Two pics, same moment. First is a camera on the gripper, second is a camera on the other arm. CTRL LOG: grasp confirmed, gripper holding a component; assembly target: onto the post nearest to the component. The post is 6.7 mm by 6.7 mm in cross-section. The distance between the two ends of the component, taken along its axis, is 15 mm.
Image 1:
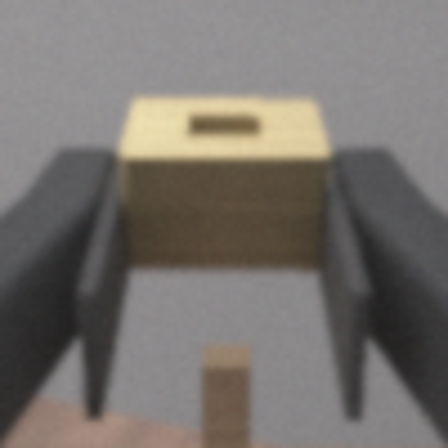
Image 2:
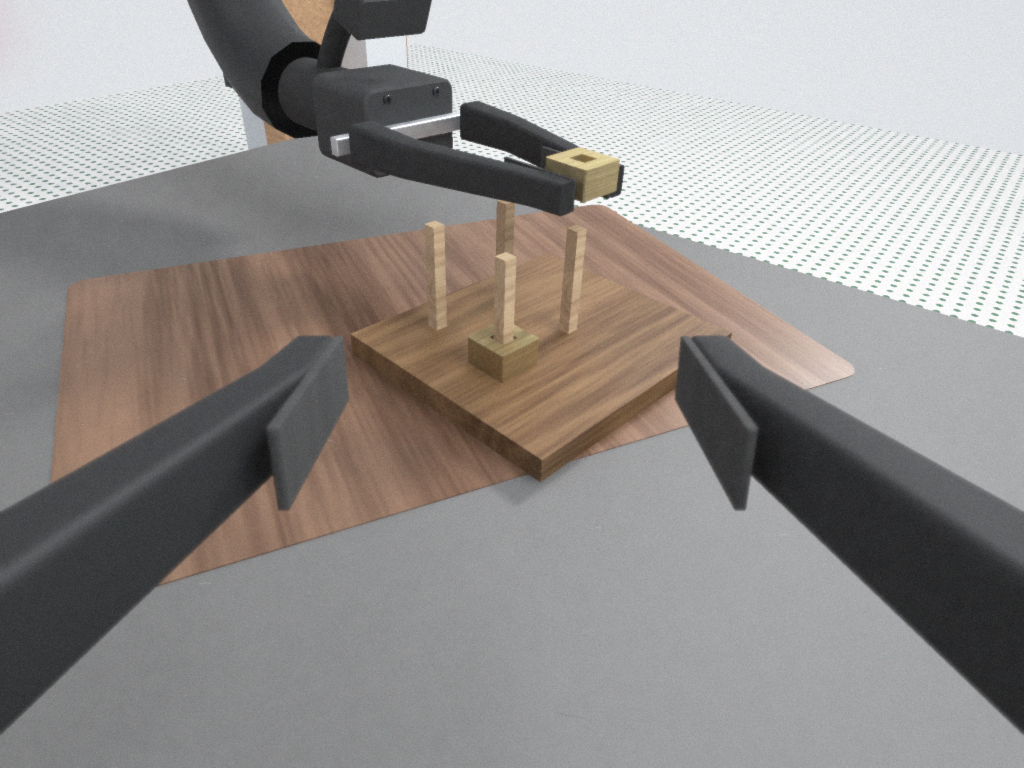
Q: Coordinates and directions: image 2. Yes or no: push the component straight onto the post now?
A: Yes. It's lined up and straight, so guide it straight on.
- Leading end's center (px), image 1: x=223, y=233
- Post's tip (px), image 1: x=227, y=356
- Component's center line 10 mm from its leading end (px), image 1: x=224, y=160
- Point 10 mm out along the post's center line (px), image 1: x=227, y=290
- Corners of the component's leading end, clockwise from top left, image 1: x=137, y=199, x=310, y=200, x=325, y=273, x=122, y=271
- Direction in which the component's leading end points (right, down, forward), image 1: [-0.01, 0.93, 0.38]
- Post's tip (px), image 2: x=577, y=228
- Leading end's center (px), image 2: x=580, y=189
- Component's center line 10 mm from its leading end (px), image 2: x=582, y=168
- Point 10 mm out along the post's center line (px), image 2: x=578, y=208
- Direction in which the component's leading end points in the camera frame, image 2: [-0.03, 0.82, 0.58]
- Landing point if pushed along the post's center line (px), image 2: x=576, y=227
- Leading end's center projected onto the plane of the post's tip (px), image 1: x=222, y=358

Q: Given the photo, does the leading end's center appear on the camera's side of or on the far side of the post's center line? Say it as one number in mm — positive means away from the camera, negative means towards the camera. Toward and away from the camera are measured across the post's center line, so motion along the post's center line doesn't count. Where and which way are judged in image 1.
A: -0.6
